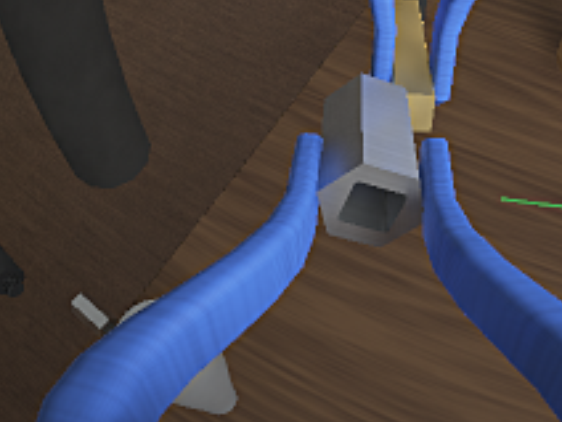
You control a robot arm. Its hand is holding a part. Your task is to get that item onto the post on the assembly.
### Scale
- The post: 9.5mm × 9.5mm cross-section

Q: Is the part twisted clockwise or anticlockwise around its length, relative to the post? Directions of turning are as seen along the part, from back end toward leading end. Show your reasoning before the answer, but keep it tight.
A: Across its leading end, its midline runs from [327, 98] to [408, 125]
Matched to the post, that would run from [324, 109] to [411, 114]
So it's rolled about 17° clockwise
Answer: Clockwise

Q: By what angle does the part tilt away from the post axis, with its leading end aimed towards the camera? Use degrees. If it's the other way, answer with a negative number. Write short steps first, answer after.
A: If it were straight, the part would be seen about 31° from end-on
It's seen about 32° from end-on
Its back end leans 32 - 31 = 1° further from the camera, so its leading end points nearer to the camera
Answer: 1

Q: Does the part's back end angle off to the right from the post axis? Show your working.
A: Leading end at [368, 112]
30 mm back along its center line: [371, 200]
If it were straight, that would be at [365, 196]
The difference has a component of 5.7 px to the right
At about 5.61 px/mm, that's 5.7 / 5.61 = 1.0 mm
Its back end leans asin(1.0 / 30) = 2° that way, so its leading end points to the left
Answer: Yes

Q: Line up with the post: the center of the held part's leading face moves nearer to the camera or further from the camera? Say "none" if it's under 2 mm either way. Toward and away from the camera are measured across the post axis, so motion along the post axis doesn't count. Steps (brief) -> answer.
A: Leading end at [368, 112], post at [412, 112]
Gap along the axis ≈ 0.6 mm
Pushed straight on, it lands at [368, 111]
Its miss has a component of 3.2 px nearer to the camera
Scale that way ≈ 3.84 px/mm
Offset = 3.2 / 3.84 = 0.8 mm
Answer: none
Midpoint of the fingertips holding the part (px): [371, 154]
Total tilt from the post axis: 3 degrees
